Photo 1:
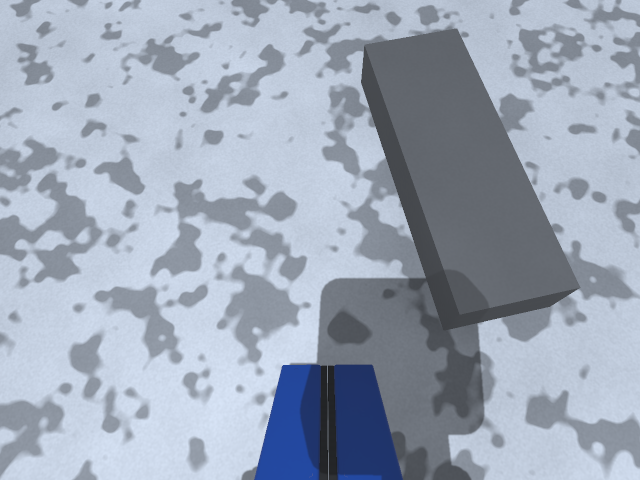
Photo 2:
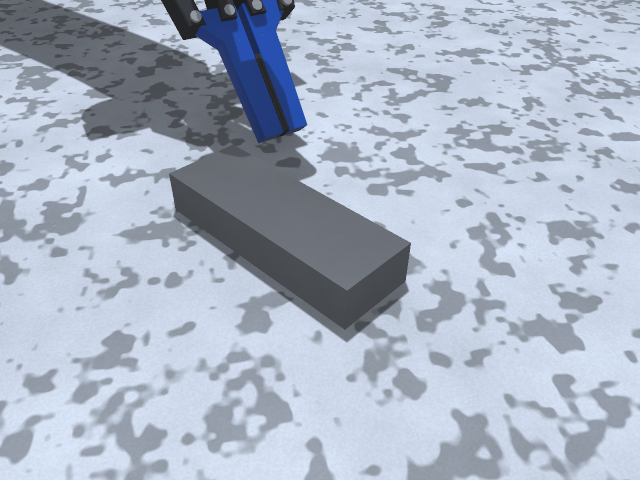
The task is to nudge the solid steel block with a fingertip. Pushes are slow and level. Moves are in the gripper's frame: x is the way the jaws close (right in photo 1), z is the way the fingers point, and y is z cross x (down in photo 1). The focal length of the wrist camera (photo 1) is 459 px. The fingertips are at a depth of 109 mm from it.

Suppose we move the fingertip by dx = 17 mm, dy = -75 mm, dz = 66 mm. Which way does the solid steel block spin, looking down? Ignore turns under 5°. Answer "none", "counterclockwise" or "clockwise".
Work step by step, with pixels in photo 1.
The push goes from (327, 382) to (376, 63).
In photo 1, it goes mostly up.
The center of mass is at (450, 166). Projected to the push's height, it's at (448, 171).
The push's line passes left of the center of mass.
Pushing up, left of the center of mass, turns it clockwise.
Answer: clockwise
